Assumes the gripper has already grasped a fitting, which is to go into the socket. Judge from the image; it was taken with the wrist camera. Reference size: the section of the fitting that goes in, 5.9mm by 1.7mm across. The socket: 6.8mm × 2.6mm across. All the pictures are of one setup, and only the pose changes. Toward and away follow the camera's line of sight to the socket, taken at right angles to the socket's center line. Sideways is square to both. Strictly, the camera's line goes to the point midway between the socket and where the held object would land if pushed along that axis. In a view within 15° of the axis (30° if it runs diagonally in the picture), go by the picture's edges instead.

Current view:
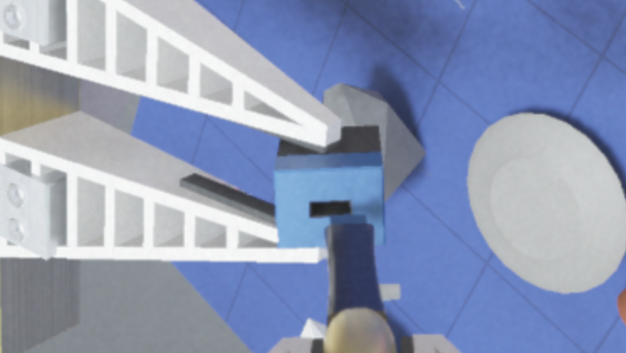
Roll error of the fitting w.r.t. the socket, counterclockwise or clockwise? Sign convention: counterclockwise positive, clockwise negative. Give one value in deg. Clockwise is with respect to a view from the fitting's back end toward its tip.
-1
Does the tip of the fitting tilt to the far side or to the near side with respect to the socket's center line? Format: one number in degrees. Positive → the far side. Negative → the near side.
-1
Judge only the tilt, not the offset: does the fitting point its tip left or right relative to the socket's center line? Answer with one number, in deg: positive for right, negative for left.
-2
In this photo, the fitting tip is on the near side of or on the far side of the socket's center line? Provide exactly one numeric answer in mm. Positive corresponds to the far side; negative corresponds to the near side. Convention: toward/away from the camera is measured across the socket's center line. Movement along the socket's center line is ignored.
0
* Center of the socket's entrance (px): (330,209)
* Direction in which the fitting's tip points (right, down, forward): [-0.08, -0.22, 0.97]

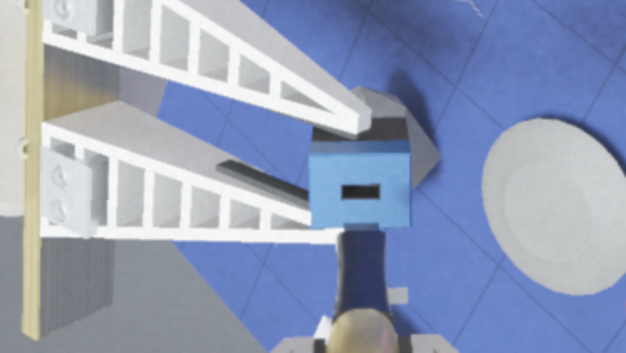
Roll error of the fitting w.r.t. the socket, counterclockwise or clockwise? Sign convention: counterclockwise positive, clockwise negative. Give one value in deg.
0
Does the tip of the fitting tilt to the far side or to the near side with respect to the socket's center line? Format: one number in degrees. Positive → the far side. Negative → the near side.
0
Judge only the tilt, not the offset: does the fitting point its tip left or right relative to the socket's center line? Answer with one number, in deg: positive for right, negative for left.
0
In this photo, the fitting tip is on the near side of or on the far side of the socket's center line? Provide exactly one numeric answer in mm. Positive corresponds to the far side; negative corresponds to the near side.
0
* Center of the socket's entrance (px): (360,192)
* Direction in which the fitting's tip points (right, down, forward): [-0.03, -0.19, 0.98]

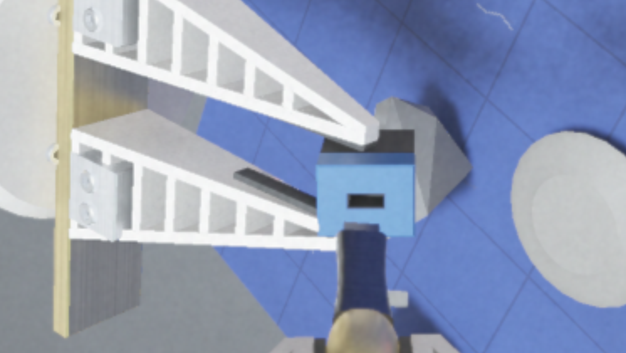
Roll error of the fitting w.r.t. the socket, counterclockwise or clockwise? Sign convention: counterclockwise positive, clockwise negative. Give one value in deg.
-5
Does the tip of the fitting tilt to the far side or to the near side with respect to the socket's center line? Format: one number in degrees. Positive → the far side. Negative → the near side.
0
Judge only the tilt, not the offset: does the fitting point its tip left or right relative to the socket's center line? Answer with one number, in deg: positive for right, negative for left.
-3
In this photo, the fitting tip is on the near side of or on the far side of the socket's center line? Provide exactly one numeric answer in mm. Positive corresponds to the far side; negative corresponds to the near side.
-4
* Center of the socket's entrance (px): (365,201)
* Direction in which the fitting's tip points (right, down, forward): [-0.03, -0.19, 0.98]

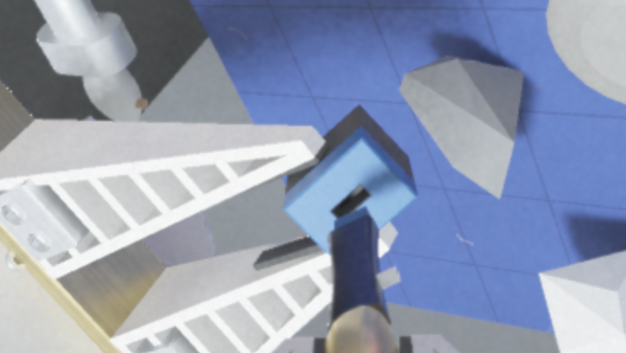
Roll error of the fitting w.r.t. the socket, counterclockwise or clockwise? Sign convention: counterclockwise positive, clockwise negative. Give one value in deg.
-17
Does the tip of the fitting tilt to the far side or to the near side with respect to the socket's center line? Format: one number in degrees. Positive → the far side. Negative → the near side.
-4
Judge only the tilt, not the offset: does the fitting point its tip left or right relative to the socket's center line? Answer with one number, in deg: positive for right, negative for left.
0
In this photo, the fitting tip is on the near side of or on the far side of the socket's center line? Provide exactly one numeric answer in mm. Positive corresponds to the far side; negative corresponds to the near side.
0
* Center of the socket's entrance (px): (350,203)
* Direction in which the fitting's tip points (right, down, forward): [-0.06, -0.23, 0.97]

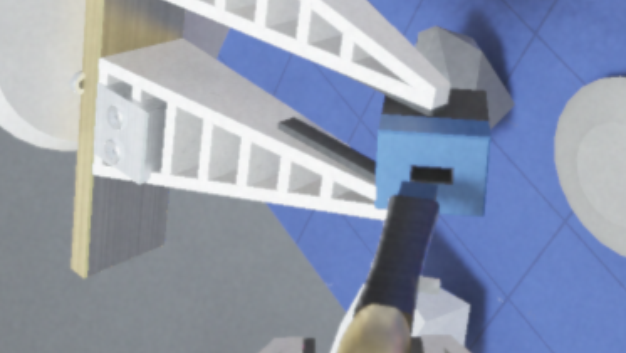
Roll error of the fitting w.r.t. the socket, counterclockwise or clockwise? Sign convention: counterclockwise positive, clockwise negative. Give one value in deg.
-1
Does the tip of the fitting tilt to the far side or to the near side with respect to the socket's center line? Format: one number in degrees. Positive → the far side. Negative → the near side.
-6
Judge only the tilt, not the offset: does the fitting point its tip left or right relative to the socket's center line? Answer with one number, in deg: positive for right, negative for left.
6
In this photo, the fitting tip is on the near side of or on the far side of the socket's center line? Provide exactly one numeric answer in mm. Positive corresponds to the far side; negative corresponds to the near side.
1
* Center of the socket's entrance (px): (431,174)
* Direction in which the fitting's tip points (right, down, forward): [0.16, -0.36, 0.92]

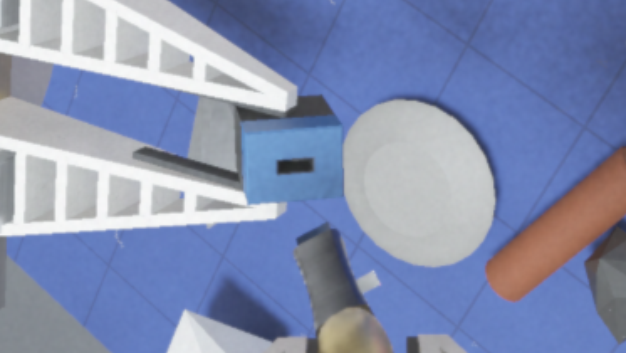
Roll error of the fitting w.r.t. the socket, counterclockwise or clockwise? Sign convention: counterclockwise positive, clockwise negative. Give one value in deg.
25
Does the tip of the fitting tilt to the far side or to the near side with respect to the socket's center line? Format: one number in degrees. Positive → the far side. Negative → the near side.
2
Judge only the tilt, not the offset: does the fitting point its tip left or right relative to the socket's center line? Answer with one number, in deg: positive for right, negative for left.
2
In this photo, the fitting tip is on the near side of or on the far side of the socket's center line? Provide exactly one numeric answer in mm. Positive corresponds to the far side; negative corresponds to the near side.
2
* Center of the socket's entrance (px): (295,166)
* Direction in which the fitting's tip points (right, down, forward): [-0.20, -0.16, 0.97]

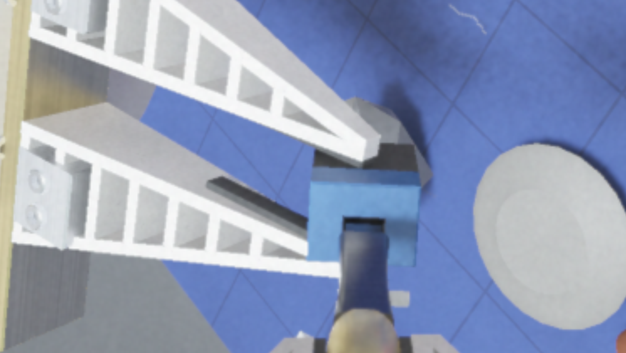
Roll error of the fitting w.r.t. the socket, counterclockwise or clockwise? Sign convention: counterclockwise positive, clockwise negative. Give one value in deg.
0
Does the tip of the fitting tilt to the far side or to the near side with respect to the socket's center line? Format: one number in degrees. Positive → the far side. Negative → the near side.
0
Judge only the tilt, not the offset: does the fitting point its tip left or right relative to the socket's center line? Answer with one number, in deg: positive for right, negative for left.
0
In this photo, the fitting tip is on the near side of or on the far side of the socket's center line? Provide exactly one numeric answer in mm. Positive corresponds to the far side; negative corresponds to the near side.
0
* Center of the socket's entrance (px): (363,225)
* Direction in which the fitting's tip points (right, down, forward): [-0.03, -0.18, 0.98]
